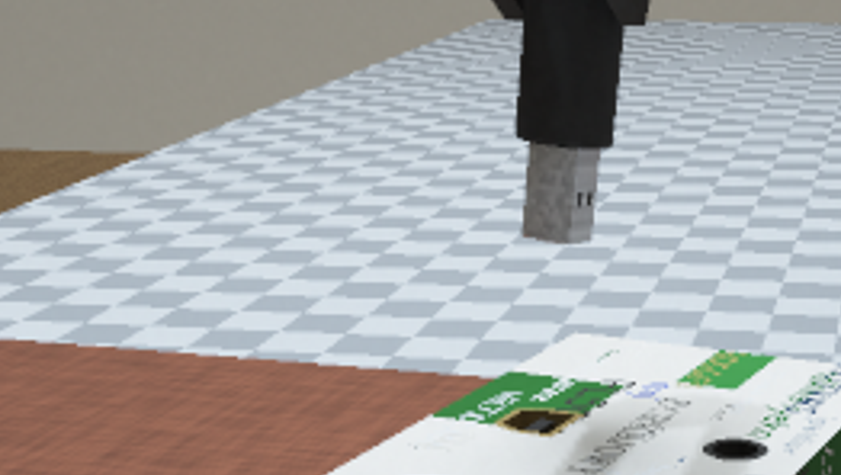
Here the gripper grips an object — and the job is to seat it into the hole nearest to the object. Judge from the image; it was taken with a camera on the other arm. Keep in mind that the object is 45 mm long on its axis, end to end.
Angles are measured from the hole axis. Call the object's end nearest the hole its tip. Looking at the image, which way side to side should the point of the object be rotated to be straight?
Right
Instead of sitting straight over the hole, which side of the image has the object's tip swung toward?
Left
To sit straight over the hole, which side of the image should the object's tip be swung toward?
Right
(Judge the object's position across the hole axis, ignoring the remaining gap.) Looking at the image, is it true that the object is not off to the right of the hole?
No
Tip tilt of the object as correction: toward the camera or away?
As correction, the tip should be tilted 6° away from the camera.
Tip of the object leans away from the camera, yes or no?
No
